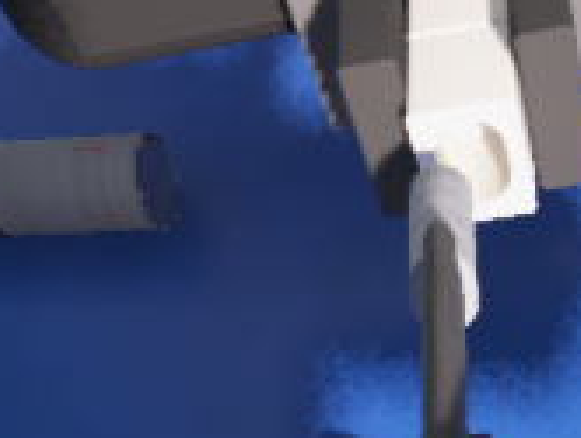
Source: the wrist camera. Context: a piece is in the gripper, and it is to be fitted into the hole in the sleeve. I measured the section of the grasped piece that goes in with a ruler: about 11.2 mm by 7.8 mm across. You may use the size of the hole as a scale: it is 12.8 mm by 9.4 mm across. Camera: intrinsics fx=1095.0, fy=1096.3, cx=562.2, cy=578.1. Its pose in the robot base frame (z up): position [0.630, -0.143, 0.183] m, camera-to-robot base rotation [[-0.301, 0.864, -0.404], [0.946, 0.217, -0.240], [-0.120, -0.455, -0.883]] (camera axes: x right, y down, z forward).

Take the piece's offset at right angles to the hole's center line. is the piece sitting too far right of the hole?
no
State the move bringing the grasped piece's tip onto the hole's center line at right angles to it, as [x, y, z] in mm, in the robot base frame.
[-1.4, 3.8, -1.1]
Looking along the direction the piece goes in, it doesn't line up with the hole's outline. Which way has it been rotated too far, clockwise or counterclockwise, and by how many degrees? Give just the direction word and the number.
clockwise 9
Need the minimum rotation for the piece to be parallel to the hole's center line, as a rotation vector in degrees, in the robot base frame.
[-1, 4, -1]
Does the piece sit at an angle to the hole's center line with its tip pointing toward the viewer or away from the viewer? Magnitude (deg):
4 degrees away
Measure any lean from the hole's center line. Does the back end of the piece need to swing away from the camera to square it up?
Yes
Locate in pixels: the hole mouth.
[474, 165]
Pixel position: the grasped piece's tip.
[442, 202]
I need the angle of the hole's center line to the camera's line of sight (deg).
37
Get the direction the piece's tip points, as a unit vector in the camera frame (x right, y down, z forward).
[-0.07, -0.80, 0.60]
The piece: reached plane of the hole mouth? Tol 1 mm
No
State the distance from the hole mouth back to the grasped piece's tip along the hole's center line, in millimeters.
7.7
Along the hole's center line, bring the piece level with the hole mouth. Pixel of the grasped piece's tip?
[442, 163]
